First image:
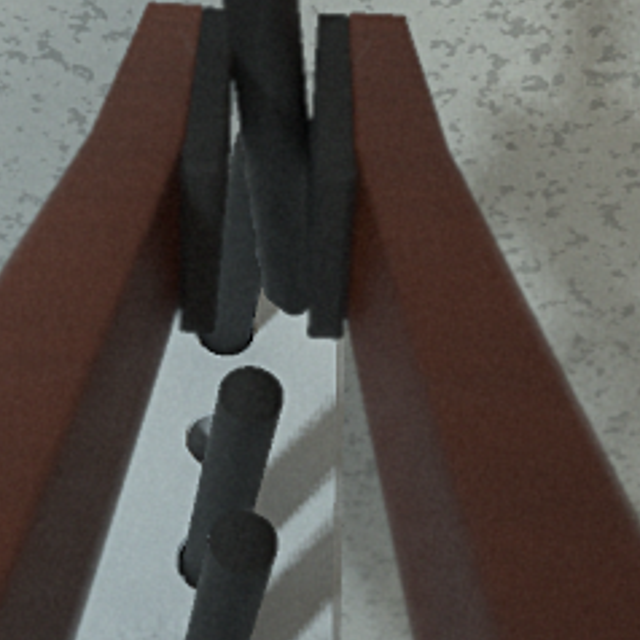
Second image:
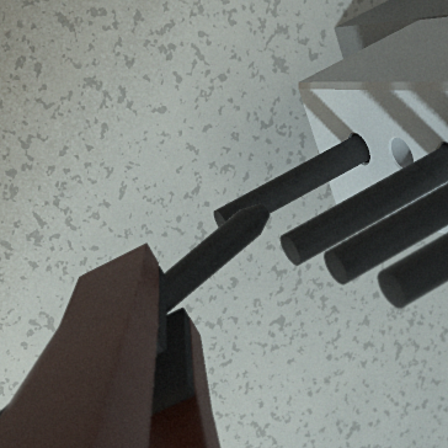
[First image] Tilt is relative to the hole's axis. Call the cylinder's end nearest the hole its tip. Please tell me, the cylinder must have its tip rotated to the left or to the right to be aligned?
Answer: To the left.
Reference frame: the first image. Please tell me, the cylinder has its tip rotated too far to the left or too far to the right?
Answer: Too far to the right.
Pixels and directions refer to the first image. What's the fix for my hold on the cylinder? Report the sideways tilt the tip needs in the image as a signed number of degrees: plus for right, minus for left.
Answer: -12°
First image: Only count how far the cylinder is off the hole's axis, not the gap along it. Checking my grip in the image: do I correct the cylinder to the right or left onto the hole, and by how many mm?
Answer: Left, 4 mm
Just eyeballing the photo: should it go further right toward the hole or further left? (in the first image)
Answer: It should go further left.
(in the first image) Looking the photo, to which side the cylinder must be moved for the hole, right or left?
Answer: Left
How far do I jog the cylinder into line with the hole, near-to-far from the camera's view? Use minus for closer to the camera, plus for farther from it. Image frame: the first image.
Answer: +1 mm
